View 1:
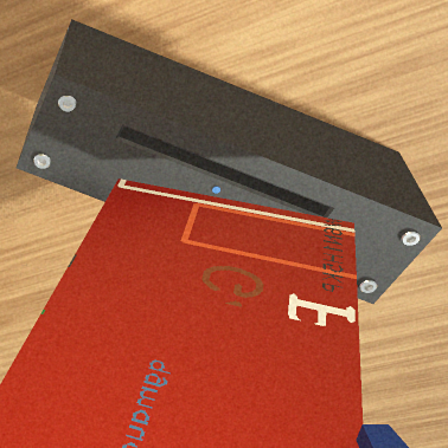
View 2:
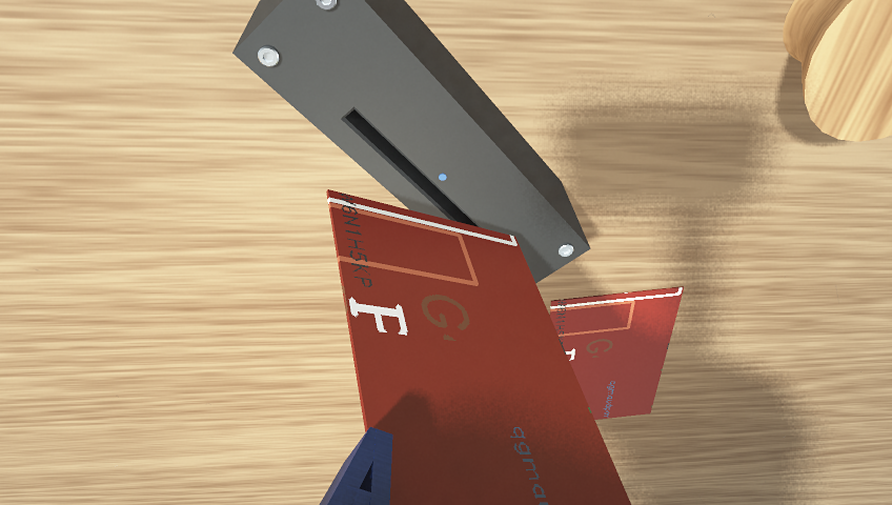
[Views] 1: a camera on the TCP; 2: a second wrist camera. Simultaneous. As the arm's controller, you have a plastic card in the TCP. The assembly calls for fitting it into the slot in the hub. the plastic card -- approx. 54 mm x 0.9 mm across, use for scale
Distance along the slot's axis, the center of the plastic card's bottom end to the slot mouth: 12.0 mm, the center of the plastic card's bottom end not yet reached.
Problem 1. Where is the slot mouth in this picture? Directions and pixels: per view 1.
x=225, y=173

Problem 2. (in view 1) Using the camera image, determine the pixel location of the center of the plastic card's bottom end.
x=230, y=200

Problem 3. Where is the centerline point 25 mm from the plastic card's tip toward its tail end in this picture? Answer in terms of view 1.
x=214, y=261

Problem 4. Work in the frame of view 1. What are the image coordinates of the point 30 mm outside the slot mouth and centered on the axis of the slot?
x=237, y=251

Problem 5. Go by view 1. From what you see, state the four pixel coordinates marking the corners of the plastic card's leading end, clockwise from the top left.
x=124, y=179, x=347, y=221, x=346, y=224, x=123, y=182

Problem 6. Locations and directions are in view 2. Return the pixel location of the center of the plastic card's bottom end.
x=429, y=215

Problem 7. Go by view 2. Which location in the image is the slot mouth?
x=427, y=187

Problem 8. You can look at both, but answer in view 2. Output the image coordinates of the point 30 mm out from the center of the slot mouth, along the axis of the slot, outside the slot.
x=435, y=261

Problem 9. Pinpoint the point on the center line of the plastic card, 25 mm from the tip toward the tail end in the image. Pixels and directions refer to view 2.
x=454, y=295

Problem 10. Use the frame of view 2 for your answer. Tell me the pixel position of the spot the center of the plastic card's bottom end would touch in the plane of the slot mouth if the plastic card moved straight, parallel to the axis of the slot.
x=426, y=188

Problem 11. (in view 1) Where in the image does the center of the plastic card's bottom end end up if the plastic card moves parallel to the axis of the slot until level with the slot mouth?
x=226, y=172

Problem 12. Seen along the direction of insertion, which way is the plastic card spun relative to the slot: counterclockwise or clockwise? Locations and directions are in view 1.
It's spun counterclockwise.

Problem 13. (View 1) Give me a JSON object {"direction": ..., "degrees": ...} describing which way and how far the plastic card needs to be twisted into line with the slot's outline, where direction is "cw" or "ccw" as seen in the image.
{"direction": "cw", "degrees": 20.6}

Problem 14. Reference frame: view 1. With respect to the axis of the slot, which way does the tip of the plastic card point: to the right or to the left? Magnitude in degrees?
11.3 degrees right

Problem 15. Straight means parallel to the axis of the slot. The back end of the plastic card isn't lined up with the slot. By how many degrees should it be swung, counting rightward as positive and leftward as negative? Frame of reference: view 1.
+11.3°

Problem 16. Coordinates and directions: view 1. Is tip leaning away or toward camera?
away

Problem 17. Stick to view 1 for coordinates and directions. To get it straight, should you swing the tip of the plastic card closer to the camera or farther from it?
closer

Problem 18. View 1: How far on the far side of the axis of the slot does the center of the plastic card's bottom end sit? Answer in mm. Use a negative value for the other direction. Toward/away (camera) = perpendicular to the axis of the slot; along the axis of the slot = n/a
-0.4
